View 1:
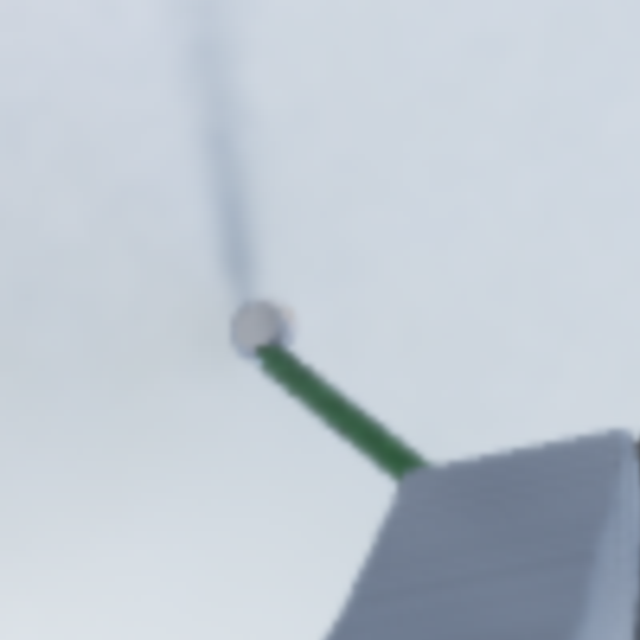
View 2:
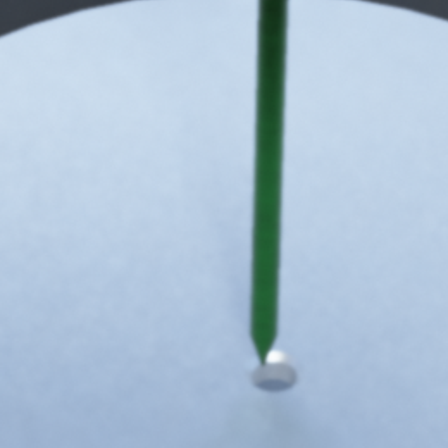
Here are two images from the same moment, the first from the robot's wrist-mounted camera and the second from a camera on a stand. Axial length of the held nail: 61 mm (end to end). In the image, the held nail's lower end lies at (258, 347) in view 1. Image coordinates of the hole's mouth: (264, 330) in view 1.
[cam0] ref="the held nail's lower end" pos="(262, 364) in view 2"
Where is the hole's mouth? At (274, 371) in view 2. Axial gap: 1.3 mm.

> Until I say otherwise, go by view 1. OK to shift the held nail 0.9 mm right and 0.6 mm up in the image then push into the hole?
Yes. It's already straight, so go ahead.
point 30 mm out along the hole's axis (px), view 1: (458, 470)
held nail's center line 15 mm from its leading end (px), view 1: (349, 421)
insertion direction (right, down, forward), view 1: [-0.47, -0.31, 0.82]
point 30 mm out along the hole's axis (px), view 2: (279, 26)
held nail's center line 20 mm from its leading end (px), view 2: (269, 144)
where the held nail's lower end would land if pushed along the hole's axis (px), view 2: (262, 378)
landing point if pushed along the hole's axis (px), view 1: (250, 341)
